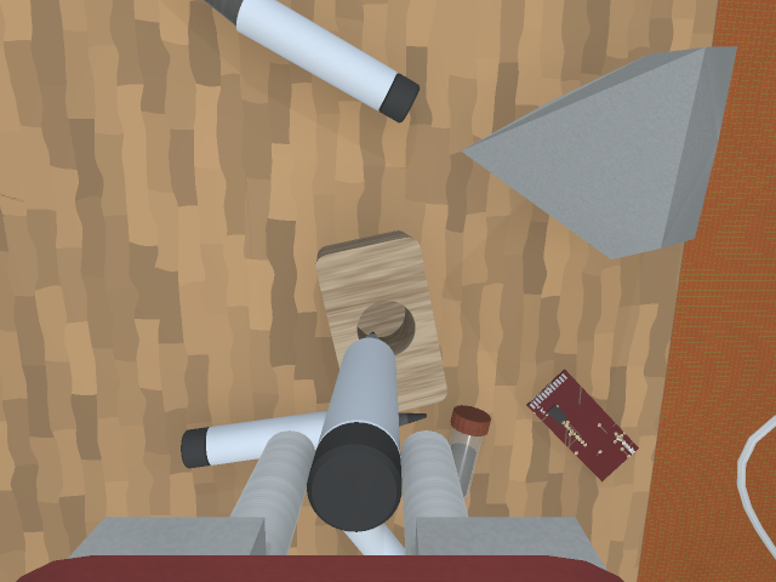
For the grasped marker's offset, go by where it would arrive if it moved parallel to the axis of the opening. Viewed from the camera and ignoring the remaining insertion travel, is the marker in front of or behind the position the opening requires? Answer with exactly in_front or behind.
in_front
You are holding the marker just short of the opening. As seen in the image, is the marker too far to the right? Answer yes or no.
No
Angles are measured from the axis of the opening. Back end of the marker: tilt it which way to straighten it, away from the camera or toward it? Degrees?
Away from the camera, 4°
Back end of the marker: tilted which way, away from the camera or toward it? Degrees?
Toward the camera, 4°
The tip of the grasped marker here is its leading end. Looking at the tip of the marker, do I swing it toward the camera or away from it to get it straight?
Toward
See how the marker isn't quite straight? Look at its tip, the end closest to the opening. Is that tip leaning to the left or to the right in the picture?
Right
